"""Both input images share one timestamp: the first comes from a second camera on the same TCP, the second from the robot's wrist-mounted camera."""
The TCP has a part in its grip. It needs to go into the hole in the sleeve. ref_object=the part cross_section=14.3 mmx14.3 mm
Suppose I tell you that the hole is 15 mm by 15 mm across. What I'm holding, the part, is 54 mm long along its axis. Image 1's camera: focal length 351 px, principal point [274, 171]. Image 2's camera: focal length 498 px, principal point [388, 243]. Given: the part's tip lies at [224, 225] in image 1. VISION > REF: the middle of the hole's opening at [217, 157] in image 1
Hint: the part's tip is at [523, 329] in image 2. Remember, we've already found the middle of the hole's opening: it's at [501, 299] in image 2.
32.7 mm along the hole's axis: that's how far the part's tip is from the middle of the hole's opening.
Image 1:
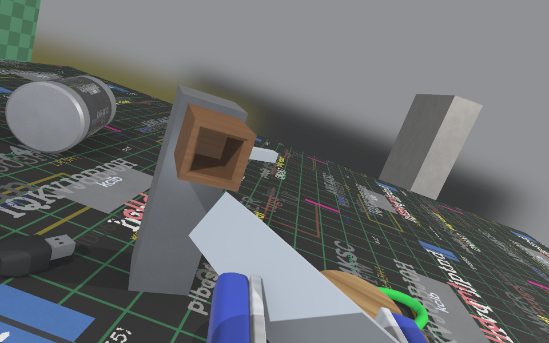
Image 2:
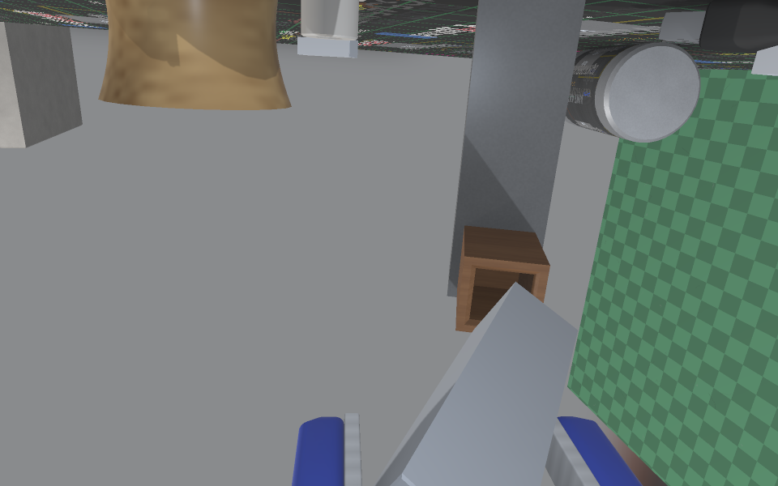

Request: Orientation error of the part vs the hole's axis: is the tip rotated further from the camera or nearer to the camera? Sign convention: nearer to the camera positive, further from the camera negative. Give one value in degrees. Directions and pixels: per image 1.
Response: 10
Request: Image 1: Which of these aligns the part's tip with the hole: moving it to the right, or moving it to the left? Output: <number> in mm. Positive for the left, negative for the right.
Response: -6.1
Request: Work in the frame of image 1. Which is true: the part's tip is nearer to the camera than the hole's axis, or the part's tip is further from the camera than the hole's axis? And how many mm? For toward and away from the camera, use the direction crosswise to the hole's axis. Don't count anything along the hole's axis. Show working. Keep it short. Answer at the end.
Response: Image 1: tip at [224, 225], hole at [217, 157]
Image 2: tip at [523, 329], hole at [501, 299]
Let g be the gap along the axis, d the offset away from image 1's camera, and s the offset to the right in image 1
s ≈ -6.1 mm
In image 1 it looks 16.8 mm out along the axis: 0.35 g + 0.94 d + 0.07 s = 16.8
In image 2 it looks 6.3 mm out along the axis: 0.42 g - 0.84 d + 0.34 s = 6.3
Solving: g = 32.4 mm, d = 6.2 mm
Final answer: further, 6.2 mm
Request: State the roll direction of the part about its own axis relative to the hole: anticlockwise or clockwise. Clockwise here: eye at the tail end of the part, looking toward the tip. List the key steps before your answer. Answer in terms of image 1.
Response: Across its tip, its midline runs from [206, 246] to [242, 204]
Matched to the hole, that would run from [216, 248] to [232, 200]
So it's rolled about 28° clockwise
Final answer: clockwise
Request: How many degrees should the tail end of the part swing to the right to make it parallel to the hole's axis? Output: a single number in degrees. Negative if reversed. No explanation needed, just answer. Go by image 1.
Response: -15
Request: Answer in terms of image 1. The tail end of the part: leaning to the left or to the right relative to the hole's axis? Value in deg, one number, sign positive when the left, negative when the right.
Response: -15
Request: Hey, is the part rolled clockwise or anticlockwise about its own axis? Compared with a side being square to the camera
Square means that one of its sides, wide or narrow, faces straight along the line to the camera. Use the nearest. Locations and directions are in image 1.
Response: anticlockwise
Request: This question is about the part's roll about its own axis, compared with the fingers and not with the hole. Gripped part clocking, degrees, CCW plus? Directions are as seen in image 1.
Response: -28°
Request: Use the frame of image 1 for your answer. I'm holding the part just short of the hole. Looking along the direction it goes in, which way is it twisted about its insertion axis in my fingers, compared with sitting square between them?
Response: Clockwise
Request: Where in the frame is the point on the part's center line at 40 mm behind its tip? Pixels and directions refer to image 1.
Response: [325, 331]
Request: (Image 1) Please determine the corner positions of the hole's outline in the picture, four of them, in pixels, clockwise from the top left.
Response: [202, 130], [244, 142], [231, 181], [190, 172]
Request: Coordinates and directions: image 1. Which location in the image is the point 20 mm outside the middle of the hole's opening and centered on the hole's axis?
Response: [228, 178]
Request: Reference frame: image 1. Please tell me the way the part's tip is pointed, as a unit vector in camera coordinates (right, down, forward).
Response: [-0.56, -0.37, 0.74]
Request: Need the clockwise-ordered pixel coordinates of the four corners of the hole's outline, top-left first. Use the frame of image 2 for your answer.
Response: [475, 269], [534, 276], [525, 328], [469, 321]
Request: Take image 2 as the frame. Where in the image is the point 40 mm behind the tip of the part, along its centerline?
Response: [460, 468]
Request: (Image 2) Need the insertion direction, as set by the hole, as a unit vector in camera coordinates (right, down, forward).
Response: [0.14, -0.31, 0.94]
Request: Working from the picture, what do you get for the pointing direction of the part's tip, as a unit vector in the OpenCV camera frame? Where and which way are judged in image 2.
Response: [0.43, -0.30, 0.85]
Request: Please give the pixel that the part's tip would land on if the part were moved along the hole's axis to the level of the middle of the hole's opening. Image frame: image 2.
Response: [509, 268]
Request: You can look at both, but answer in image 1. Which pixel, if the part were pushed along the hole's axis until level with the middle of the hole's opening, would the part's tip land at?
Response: [207, 179]
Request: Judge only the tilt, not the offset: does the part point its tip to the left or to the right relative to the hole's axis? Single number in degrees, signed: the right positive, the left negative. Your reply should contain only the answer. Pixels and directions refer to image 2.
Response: 17
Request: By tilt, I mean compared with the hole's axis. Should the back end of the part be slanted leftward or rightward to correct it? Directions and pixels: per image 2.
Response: It should be slanted rightward.
